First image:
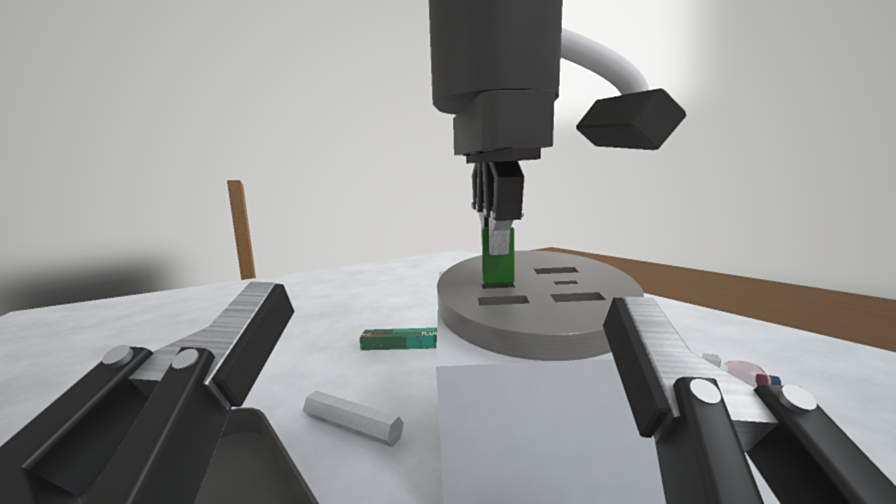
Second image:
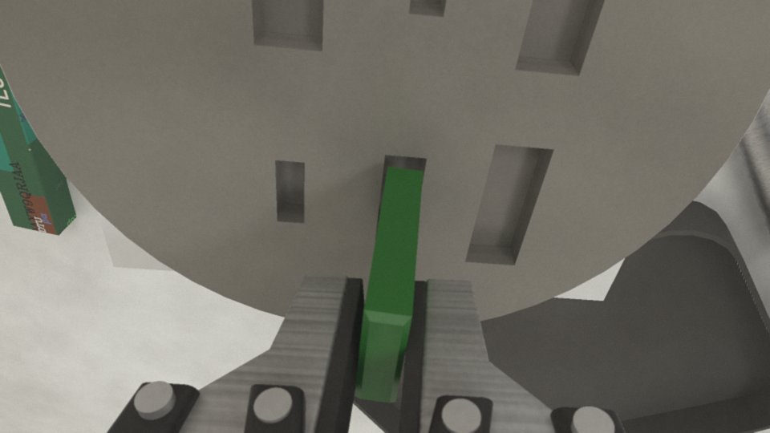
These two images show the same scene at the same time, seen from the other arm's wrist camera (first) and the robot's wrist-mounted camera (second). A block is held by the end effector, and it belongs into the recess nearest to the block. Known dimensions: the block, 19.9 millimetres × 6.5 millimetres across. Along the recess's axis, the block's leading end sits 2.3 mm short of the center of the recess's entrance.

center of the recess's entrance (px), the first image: (498, 285)
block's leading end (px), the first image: (498, 282)
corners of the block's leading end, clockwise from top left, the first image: (484, 281), (511, 280), (512, 283), (484, 284)
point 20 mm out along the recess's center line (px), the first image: (498, 256)
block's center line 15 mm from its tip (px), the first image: (498, 260)
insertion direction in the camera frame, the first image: [0.05, 0.95, 0.32]
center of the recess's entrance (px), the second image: (399, 201)
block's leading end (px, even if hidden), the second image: (399, 208)
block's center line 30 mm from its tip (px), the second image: (384, 328)
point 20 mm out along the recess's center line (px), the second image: (401, 274)
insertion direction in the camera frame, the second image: [0.00, -0.63, 0.77]
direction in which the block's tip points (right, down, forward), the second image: [0.09, -0.62, 0.78]
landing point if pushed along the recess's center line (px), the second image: (399, 201)
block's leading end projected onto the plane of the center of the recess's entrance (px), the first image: (498, 285)
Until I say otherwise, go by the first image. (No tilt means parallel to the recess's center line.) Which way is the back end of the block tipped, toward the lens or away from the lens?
Away from the lens
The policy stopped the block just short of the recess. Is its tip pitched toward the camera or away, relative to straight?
Its tip is pitched toward the camera.
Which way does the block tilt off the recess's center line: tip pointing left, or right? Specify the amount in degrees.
0 degrees
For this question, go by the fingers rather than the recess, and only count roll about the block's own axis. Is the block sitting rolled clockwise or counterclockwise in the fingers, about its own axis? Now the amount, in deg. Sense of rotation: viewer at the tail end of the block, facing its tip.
clockwise, 8 degrees
